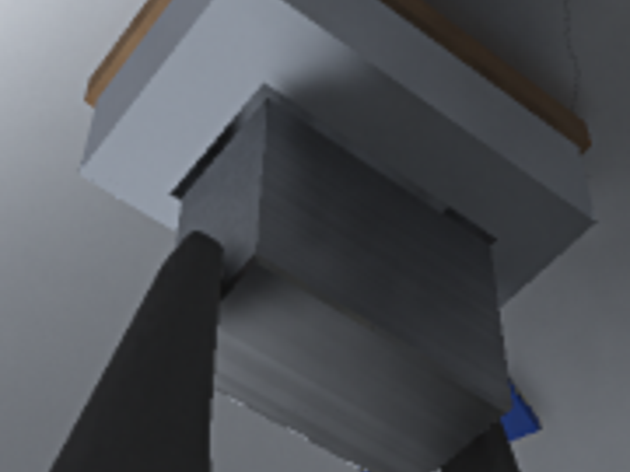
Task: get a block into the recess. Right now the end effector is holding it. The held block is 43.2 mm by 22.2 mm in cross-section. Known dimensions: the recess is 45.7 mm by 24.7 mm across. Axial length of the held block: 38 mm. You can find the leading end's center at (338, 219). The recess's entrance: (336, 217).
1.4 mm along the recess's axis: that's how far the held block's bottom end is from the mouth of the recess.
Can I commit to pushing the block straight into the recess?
Yes. It's lined up and straight, so push it straight in.
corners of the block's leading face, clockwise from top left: (268, 100), (483, 243), (399, 322), (189, 194)
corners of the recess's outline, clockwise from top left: (263, 82), (497, 239), (398, 332), (169, 194)
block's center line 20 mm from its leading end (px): (338, 301)
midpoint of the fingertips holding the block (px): (338, 338)
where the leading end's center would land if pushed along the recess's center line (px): (338, 214)
